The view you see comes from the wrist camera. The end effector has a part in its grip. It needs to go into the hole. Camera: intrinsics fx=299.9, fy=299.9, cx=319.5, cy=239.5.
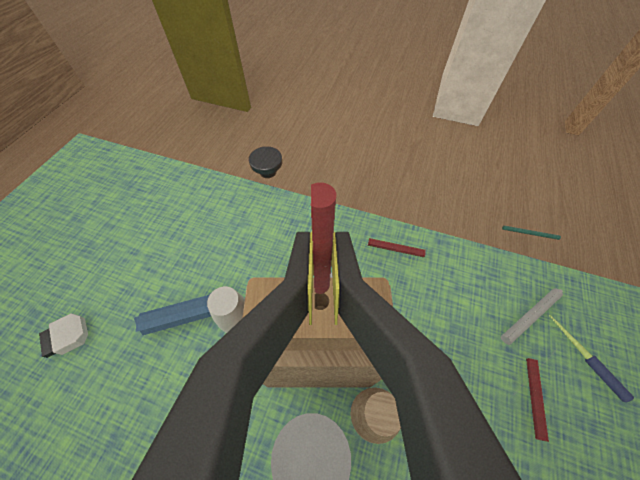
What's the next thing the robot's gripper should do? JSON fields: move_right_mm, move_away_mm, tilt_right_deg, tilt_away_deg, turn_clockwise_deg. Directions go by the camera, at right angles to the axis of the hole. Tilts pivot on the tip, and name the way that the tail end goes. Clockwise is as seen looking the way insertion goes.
{"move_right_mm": 0.0, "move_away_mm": -0.3, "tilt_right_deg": 0, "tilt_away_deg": 0, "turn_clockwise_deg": 0}
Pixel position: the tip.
(320, 284)
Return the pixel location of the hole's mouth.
(320, 301)
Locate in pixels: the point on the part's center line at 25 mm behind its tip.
(320, 259)
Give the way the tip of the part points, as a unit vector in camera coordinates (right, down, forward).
[0.00, 0.52, 0.85]
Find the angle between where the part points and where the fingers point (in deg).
64.9 degrees
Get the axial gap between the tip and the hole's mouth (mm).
21.6 mm
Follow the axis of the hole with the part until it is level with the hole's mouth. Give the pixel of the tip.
(320, 300)
